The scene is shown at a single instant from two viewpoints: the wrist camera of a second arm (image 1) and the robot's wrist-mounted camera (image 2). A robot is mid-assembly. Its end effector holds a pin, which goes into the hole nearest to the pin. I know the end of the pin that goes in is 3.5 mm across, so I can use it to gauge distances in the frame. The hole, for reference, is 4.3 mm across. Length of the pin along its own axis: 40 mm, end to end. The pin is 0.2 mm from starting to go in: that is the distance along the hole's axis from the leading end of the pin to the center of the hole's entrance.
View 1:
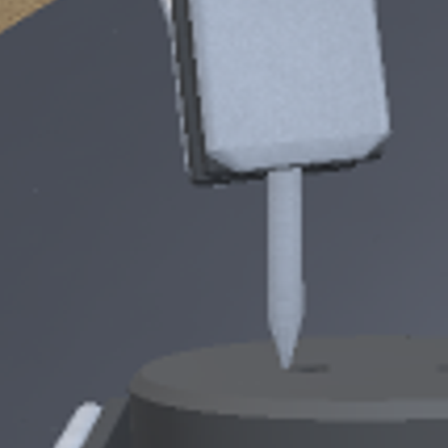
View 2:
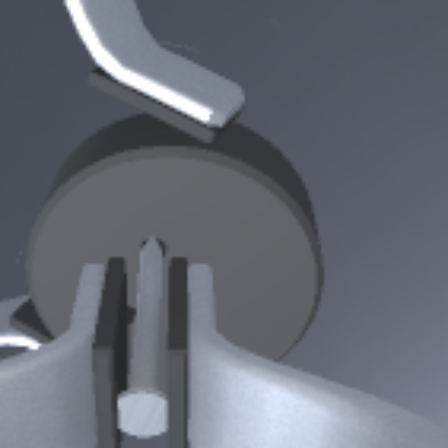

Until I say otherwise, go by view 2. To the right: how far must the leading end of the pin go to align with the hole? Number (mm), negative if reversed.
+0.5
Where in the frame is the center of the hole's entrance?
(153, 248)
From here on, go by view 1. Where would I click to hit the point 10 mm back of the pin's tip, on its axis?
(284, 269)
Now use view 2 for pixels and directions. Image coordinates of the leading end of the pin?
(152, 236)
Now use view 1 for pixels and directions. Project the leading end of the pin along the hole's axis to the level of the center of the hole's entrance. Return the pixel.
(285, 370)
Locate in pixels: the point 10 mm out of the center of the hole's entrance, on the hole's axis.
(308, 270)
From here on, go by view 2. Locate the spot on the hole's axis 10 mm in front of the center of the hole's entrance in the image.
(148, 283)
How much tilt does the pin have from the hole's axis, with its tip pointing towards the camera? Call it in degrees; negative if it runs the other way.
+1
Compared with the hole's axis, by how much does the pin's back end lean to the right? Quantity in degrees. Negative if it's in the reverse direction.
+3
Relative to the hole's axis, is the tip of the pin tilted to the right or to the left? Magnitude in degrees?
left, 3 degrees
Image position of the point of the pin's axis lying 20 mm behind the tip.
(148, 311)
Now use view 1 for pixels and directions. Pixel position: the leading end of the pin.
(285, 368)
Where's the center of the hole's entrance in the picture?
(309, 368)
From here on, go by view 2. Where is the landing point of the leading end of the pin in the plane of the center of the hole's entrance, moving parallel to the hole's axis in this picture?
(152, 235)
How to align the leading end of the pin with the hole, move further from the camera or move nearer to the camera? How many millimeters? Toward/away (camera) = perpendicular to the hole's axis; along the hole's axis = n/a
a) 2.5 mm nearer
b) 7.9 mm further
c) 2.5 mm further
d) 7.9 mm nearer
c
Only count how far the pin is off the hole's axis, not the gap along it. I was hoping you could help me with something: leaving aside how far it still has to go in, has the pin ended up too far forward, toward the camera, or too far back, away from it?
forward
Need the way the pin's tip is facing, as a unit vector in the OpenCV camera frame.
[0.01, -0.62, 0.78]
